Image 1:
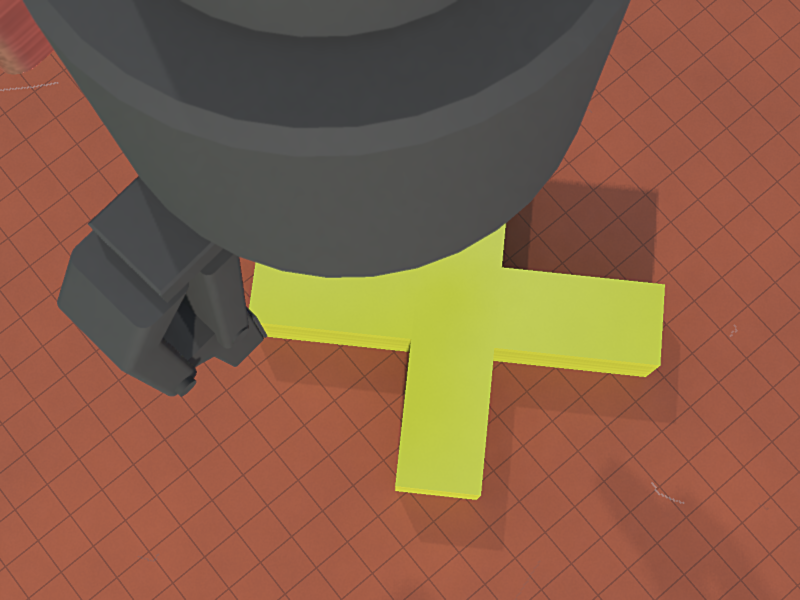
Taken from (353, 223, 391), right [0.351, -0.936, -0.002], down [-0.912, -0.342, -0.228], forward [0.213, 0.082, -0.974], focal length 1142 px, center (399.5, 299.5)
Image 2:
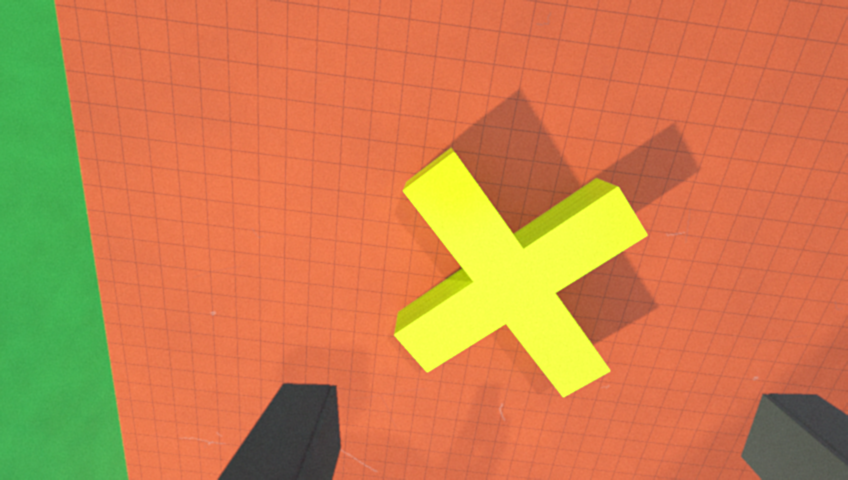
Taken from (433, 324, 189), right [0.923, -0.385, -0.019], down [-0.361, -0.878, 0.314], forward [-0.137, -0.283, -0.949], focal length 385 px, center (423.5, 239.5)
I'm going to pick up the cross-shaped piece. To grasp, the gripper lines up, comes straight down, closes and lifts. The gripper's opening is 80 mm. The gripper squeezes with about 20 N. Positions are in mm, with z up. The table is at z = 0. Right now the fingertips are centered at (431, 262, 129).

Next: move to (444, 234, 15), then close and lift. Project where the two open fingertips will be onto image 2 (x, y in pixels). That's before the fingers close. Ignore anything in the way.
(440, 278) and (602, 281)

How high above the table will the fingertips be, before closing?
15 mm

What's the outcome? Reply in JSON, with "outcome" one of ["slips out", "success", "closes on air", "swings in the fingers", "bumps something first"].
{"outcome": "success"}

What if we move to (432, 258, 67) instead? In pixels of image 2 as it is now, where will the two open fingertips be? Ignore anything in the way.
(386, 293) and (615, 297)
